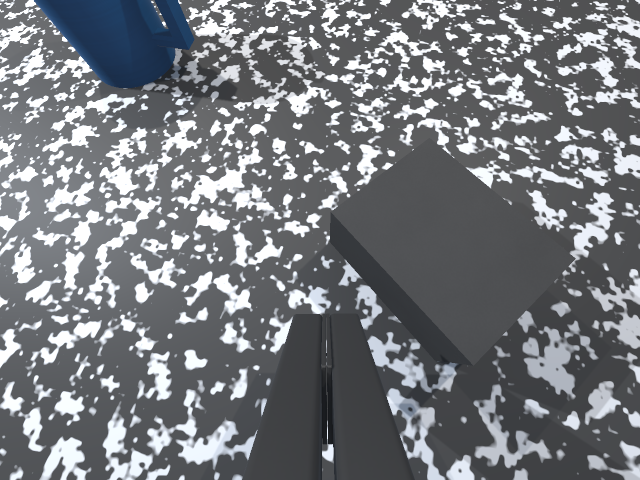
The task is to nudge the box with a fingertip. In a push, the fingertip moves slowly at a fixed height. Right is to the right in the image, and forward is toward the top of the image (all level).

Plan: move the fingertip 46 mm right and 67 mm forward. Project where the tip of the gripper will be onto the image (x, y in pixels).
(413, 203)

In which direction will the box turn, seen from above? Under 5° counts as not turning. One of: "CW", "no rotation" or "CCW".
CW

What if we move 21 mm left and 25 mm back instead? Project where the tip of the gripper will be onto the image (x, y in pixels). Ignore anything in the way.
(275, 404)

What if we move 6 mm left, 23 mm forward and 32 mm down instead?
(315, 299)

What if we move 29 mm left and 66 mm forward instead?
(270, 205)

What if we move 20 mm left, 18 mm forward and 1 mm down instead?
(283, 298)

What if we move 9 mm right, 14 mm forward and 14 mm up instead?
(347, 302)

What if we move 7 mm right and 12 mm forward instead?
(340, 310)

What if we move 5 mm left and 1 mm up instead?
(315, 339)
